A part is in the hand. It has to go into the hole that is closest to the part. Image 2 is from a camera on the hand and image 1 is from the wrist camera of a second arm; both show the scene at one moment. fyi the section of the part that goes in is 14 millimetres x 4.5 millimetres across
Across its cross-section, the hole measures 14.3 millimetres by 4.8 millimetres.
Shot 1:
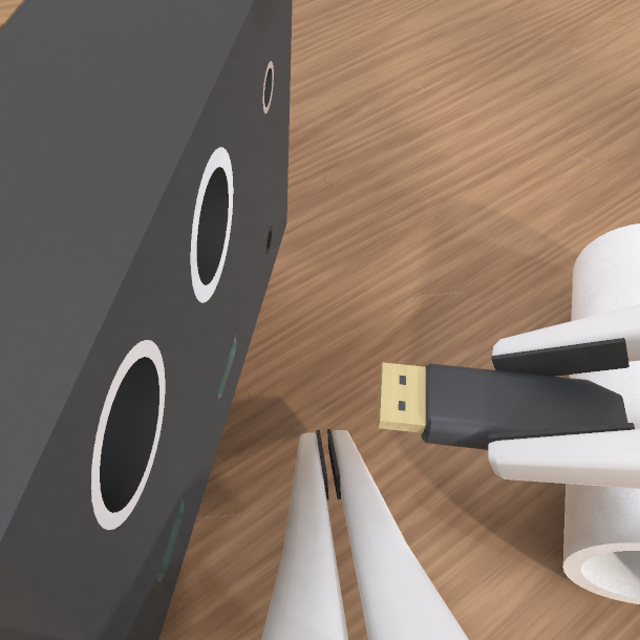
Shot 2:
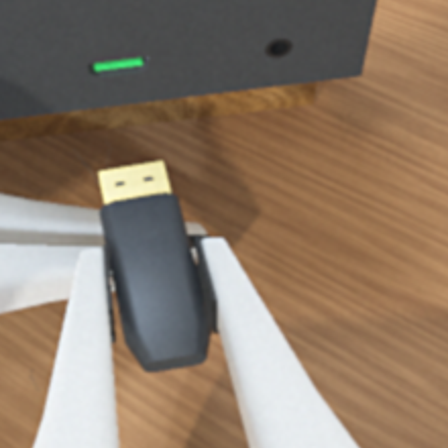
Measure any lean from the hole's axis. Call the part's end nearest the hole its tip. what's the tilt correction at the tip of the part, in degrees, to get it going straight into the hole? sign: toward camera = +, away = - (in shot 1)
-3°
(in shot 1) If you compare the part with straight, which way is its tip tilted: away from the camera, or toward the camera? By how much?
Toward the camera, 3 degrees
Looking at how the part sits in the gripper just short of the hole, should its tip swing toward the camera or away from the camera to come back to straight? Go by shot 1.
Its tip should swing 3° away from the camera.
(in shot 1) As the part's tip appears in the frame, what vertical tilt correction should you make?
Tip tilted up
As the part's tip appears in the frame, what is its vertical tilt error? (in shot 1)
Tip tilted down
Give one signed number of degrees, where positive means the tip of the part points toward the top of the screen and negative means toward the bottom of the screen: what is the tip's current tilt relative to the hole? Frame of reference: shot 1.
-4
